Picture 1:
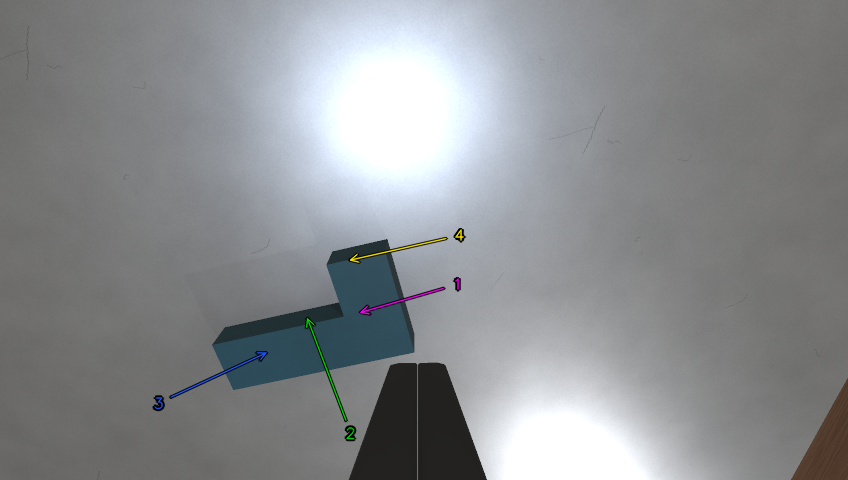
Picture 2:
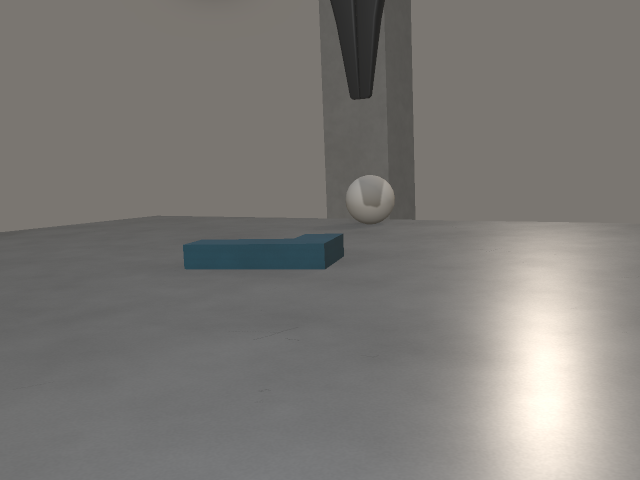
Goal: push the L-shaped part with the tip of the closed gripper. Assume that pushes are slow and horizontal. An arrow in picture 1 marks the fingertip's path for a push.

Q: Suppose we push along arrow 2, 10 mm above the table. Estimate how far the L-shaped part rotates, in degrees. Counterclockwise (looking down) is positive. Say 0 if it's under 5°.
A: -22

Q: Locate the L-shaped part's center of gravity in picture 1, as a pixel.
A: (327, 326)
